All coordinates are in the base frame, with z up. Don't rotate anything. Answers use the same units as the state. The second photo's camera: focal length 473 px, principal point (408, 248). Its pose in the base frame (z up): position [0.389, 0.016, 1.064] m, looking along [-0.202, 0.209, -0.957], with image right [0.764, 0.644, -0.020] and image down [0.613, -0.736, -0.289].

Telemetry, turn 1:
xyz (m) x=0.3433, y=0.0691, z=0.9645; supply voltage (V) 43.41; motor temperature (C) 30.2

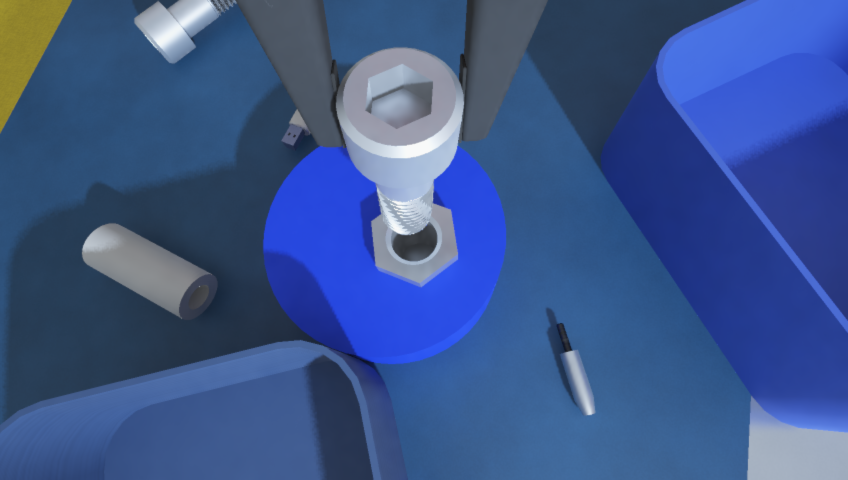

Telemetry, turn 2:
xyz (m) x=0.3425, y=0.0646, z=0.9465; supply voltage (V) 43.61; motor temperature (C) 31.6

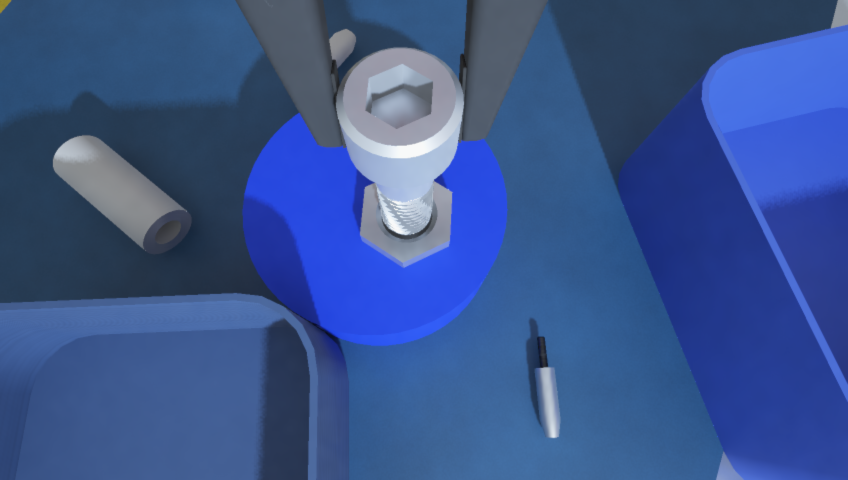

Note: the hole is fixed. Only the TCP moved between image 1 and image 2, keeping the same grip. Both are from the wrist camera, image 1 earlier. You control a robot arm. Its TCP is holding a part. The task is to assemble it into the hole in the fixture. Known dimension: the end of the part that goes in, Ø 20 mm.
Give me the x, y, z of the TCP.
x=0.3425, y=0.0646, z=0.9465
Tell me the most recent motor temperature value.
31.6 C
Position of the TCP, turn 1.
x=0.3433, y=0.0691, z=0.9645
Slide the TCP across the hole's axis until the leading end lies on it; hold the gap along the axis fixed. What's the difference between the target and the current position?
x=0.0000, y=0.0000, z=0.0000
